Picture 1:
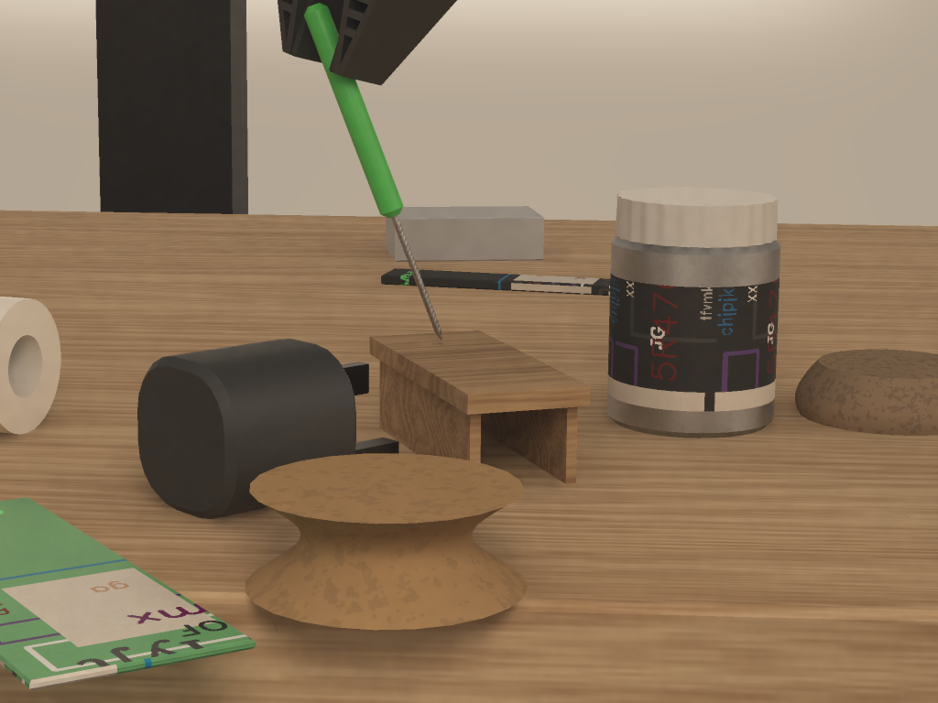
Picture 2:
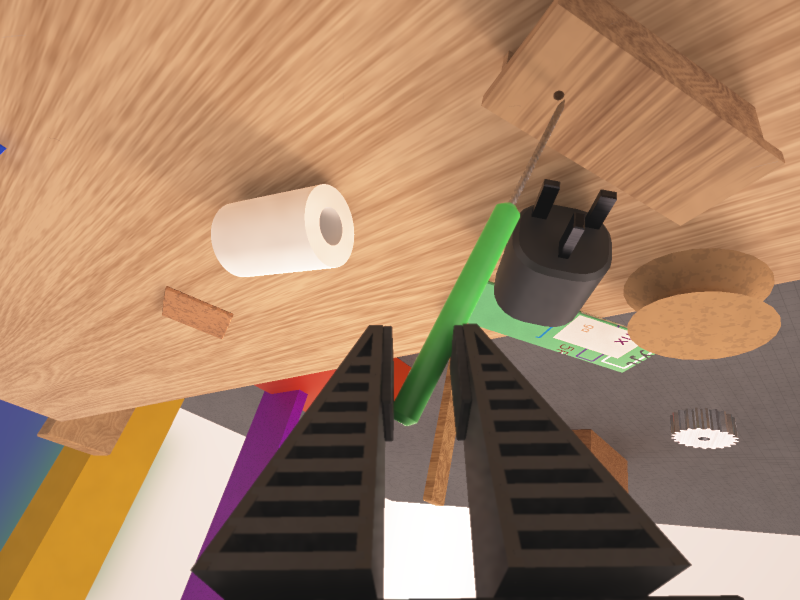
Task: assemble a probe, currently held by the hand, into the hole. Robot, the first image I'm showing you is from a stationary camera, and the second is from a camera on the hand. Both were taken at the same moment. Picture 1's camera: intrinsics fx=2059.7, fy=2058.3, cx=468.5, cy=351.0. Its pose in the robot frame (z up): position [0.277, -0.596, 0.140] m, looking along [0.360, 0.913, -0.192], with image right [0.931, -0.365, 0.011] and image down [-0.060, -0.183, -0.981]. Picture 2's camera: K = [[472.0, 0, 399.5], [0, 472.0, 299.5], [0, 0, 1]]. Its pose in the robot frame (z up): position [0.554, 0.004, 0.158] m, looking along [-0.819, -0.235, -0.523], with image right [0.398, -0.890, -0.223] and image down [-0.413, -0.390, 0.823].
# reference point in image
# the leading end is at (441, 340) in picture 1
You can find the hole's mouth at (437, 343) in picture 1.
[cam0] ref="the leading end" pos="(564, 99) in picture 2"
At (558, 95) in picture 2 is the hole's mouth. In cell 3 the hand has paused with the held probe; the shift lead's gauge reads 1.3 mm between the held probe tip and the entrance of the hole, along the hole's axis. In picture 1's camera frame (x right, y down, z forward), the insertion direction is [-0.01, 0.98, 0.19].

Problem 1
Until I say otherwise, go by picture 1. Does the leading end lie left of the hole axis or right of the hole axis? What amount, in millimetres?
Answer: Right, 1.1 mm
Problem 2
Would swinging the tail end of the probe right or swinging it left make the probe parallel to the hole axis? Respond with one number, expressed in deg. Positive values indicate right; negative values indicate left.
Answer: 21
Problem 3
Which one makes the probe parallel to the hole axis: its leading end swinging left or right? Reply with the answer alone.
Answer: Left
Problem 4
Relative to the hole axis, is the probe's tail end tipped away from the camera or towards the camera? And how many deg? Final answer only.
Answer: Away, 1 degree
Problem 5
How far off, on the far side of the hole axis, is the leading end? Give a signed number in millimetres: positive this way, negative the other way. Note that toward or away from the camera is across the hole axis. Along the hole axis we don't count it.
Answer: -1.4
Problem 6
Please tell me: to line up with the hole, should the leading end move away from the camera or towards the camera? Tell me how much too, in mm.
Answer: Away, 1.4 mm
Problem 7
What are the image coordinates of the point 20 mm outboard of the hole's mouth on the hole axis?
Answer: (438, 275)
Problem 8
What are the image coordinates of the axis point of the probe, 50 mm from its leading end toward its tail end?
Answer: (379, 178)
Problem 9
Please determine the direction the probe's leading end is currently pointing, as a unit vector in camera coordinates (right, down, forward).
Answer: [0.35, 0.92, 0.17]
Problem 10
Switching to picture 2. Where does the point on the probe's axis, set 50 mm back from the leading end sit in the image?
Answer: (492, 241)
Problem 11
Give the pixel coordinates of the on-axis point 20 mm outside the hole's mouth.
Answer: (555, 139)
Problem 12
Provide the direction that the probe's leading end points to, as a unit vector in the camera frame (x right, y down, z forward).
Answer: [0.47, -0.85, 0.25]
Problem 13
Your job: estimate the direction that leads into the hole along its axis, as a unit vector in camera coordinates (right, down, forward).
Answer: [0.22, -0.82, 0.52]
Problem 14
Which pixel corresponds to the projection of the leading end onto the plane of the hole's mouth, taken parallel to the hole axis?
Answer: (564, 96)
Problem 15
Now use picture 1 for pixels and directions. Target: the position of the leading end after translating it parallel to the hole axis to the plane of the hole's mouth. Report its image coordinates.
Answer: (441, 344)
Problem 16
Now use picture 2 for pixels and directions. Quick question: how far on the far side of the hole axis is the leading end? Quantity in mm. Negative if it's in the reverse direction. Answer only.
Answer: 0.6
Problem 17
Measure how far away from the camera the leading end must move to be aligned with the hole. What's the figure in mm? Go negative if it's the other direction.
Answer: -0.6
